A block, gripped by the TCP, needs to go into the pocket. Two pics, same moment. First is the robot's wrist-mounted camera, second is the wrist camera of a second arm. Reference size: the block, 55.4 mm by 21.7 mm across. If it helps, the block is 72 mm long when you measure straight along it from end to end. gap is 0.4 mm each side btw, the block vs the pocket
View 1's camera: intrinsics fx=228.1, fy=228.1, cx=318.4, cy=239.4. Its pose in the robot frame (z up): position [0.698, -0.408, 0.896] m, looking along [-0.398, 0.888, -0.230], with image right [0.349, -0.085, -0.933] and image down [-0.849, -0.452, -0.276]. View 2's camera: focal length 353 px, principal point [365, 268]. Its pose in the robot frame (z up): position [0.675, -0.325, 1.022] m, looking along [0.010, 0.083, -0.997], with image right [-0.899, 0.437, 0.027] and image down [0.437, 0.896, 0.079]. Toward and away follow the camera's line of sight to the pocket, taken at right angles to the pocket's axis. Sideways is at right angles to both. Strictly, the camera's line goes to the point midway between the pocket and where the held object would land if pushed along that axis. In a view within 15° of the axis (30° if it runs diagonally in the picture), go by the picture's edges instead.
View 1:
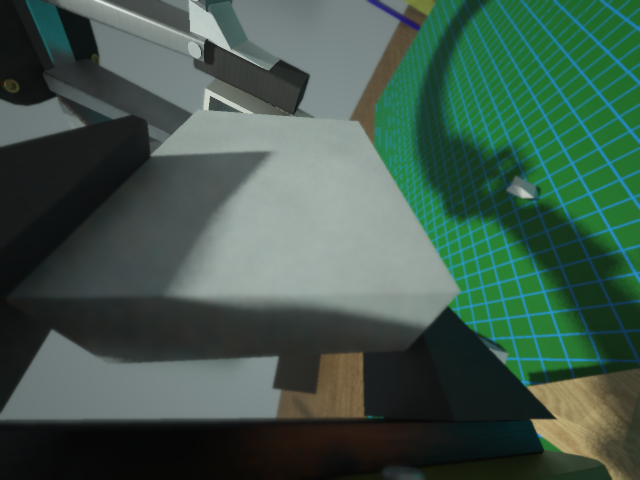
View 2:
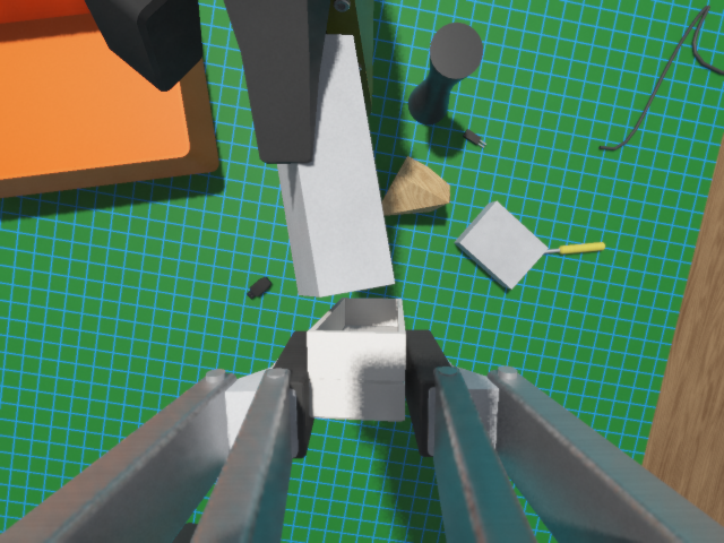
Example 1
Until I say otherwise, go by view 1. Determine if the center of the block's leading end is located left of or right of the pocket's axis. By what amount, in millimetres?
1.6 mm right
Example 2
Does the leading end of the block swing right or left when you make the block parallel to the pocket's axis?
right
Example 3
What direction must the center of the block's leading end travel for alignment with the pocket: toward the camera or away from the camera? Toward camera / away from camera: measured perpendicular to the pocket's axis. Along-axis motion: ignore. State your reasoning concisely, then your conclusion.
View 1: leading end at [282, 146], pocket at [274, 155]
View 2: leading end at [337, 290], pocket at [365, 311]
Let g be the gap along the axis, d the offset away from view 1's camera, and s the offset to the right in view 1
s ≈ 1.6 mm
In view 1 it looks -4.3 mm out along the axis: 0.56 g + 0.83 d - 0.01 s = -4.3
In view 2 it looks 7.2 mm out along the axis: 0.98 g - 0.01 d + 0.19 s = 7.2
Solving: g = 6.9 mm, d = -9.8 mm
=> away
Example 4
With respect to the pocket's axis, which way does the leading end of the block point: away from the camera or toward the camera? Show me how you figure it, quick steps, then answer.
If it were straight, the block would be seen about 32° from end-on
It's seen about 22° from end-on
Its rear end leans 32 - 22 = 10° toward the camera, so its leading end points away from the camera
=> away
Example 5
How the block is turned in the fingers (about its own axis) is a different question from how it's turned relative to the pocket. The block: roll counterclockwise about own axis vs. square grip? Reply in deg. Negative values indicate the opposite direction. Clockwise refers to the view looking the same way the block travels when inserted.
22
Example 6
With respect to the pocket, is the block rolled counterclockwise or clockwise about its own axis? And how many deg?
22° counterclockwise
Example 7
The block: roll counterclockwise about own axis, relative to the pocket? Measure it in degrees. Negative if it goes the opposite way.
22
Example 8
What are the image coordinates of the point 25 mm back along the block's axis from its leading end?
[278, 179]
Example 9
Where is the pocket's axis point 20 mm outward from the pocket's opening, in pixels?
[264, 184]
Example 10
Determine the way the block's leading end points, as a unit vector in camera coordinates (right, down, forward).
[-0.07, -0.70, 0.71]
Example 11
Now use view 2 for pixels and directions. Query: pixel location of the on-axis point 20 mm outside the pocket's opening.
[365, 253]
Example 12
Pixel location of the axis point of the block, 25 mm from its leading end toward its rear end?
[325, 220]
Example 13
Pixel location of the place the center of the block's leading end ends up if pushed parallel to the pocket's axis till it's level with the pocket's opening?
[337, 310]
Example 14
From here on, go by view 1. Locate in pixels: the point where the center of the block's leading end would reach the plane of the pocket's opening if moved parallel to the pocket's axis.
[285, 137]
